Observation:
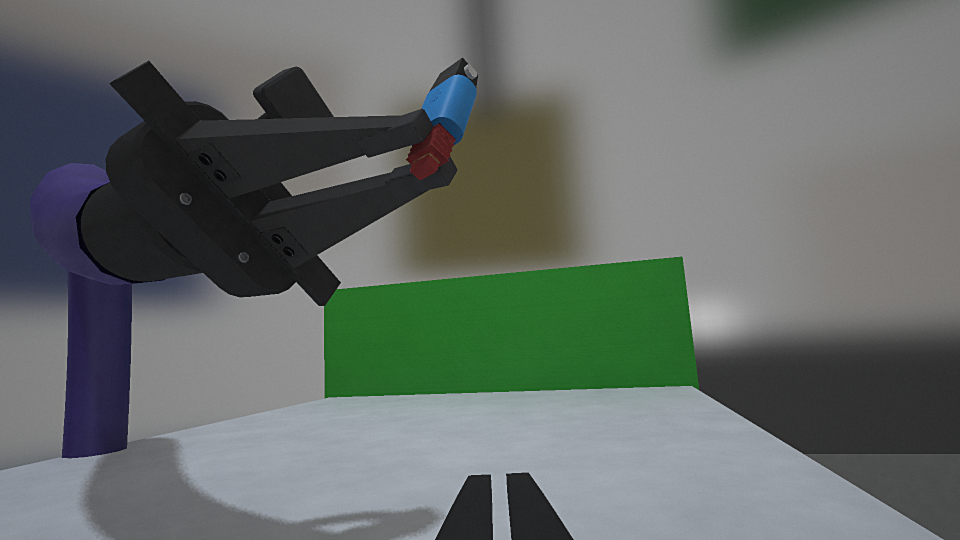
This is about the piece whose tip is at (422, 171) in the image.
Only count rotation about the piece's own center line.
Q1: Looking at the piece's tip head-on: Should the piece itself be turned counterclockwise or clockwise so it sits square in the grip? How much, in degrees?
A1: clockwise, 12°
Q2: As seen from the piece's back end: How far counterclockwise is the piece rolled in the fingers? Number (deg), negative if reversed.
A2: -12
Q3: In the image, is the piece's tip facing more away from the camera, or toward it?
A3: toward
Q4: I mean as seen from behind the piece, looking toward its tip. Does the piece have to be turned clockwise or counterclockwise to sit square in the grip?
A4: counterclockwise
